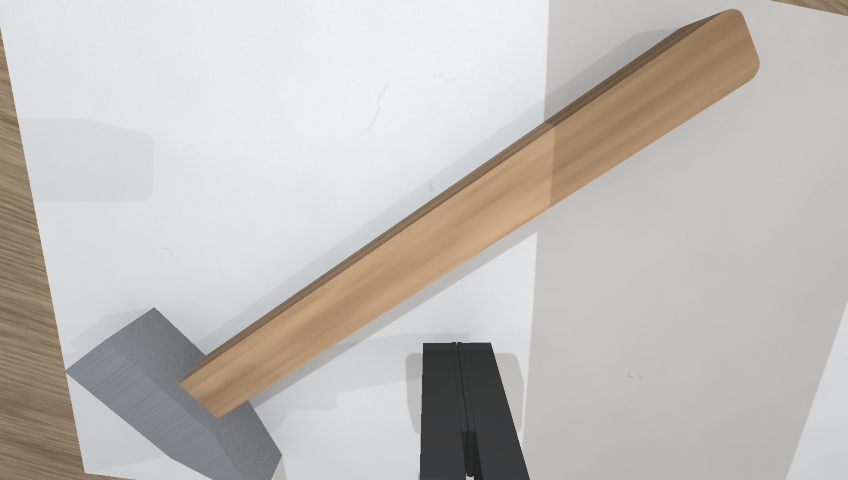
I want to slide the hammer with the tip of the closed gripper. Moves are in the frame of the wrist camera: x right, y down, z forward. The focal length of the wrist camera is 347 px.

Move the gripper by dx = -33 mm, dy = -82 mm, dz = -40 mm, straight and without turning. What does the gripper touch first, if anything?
The hammer

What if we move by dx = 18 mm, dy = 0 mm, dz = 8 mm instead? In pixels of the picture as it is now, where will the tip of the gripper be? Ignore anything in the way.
[497, 354]

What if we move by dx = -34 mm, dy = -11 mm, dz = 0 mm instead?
[371, 334]

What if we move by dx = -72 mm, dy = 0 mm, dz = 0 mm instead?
[275, 360]
